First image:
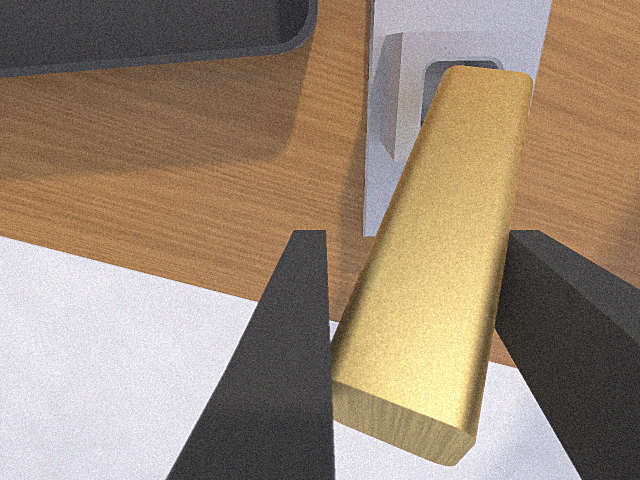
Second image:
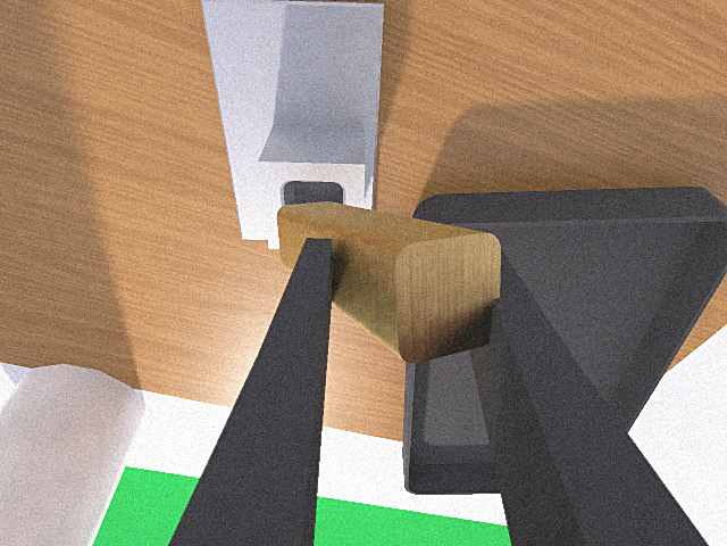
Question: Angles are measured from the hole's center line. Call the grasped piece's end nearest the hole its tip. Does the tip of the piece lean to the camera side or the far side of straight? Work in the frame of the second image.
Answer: It leans to the far side, by 30°.

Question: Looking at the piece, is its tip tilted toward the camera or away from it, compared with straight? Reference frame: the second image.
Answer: away

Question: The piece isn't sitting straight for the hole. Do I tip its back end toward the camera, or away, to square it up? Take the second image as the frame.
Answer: Away

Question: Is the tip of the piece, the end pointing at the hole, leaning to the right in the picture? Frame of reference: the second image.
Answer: No

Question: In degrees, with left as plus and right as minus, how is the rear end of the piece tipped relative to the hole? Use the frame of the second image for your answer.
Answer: -18°

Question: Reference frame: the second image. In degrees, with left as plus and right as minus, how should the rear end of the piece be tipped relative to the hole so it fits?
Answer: +18°
